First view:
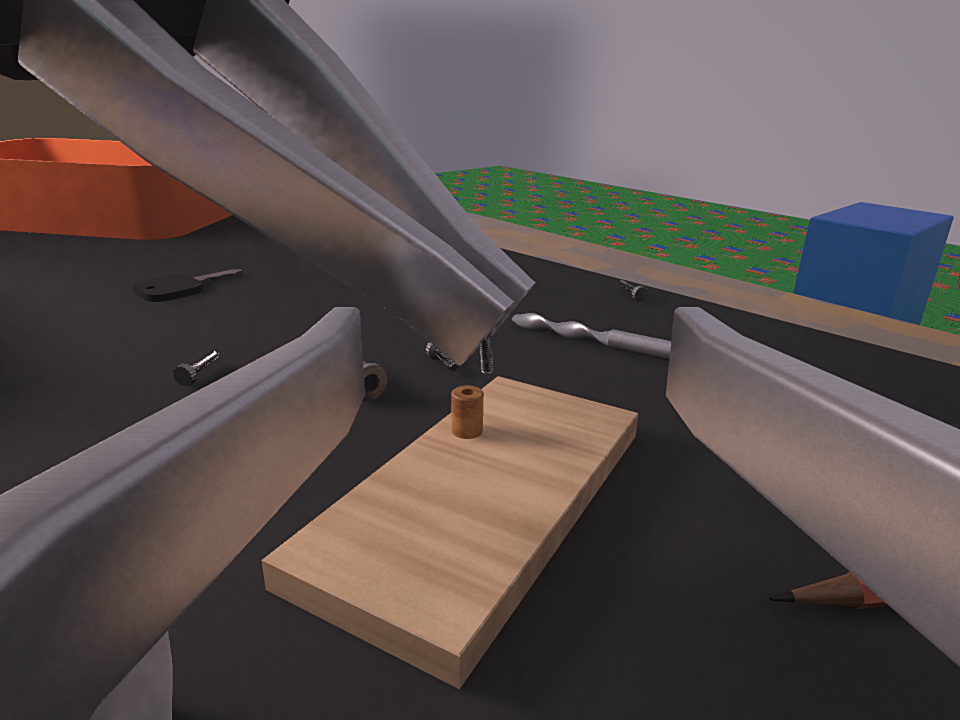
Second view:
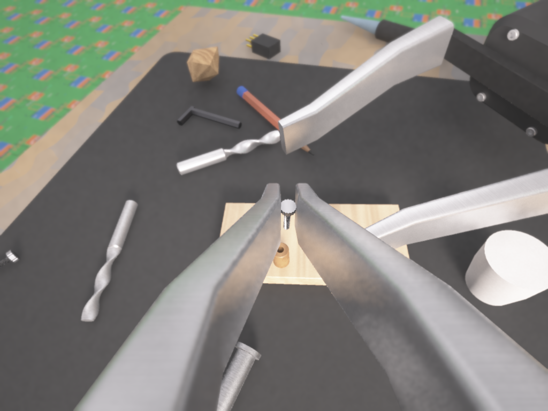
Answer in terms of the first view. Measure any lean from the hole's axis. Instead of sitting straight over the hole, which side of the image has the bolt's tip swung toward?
Right
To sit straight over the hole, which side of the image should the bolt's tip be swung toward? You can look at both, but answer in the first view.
Left
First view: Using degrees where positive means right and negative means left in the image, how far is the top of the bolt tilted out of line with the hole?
-3°
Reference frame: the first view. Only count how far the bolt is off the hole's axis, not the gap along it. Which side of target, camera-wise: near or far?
Near.
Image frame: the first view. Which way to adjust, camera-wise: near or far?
Far.
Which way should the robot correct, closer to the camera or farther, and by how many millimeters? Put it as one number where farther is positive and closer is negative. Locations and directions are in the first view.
+6 mm
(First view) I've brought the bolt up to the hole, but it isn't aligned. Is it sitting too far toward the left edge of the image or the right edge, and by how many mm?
The right edge, 5 mm
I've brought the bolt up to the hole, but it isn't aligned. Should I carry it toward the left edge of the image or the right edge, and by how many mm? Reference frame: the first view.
The left edge, 5 mm
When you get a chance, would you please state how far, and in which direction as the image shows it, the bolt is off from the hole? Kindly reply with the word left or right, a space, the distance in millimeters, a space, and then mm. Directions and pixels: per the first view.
right 5 mm
